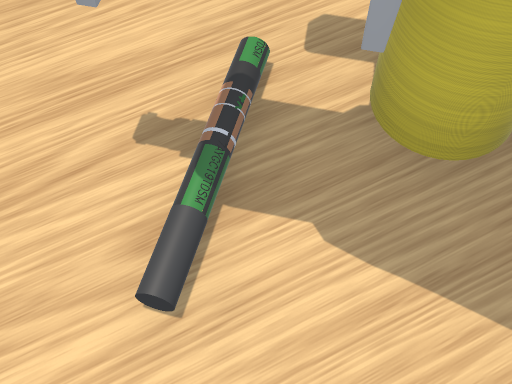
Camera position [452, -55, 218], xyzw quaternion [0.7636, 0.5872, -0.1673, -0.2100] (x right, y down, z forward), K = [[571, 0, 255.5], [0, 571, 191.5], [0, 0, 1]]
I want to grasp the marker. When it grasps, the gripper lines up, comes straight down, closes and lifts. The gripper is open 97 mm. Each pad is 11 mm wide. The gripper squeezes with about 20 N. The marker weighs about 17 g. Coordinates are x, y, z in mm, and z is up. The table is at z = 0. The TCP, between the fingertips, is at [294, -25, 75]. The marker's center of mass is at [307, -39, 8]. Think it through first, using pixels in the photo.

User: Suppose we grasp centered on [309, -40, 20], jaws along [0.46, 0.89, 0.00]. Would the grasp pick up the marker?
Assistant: Open fingertips: [101, 126] and [321, 167]
Their height above the table: 20 mm
Way in: clear.
Between the pads: nothing. They close 4 mm short of it.
Answer: No
